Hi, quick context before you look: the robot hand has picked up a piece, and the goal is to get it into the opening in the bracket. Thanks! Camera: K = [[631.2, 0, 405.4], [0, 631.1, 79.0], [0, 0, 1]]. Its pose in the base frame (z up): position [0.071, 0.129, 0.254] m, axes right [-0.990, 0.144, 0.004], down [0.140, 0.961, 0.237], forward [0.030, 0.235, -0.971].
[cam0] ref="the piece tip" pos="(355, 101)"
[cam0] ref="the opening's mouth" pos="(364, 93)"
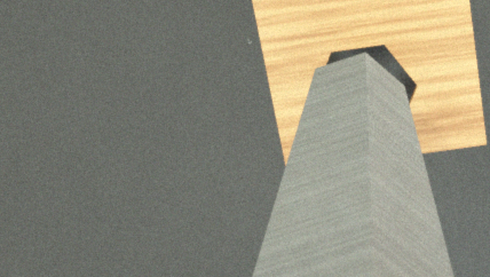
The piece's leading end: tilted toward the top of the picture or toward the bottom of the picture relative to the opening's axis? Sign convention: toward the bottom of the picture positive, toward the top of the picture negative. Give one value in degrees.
-1
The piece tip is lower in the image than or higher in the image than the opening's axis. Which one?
higher
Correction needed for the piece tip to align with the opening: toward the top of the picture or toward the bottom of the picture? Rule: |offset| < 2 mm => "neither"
down
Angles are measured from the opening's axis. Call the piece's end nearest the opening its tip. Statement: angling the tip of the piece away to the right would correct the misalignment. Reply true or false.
true
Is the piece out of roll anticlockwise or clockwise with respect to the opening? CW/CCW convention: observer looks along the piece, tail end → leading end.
anticlockwise
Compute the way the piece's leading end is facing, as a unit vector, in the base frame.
[0.06, -0.02, -1.00]
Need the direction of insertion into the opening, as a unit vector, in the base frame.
[0.00, 0.00, -1.00]
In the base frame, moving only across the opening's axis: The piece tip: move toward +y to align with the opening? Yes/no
yes
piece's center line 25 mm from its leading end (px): (354, 127)
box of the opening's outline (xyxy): [314, 45, 415, 139]
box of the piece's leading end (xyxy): [306, 54, 403, 148]
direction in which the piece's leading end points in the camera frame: [-0.07, -0.25, 0.97]
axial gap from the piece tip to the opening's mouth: 24 mm
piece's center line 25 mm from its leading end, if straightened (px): (348, 126)
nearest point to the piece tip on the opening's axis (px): (360, 112)
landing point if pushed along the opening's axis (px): (360, 83)
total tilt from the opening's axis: 4°
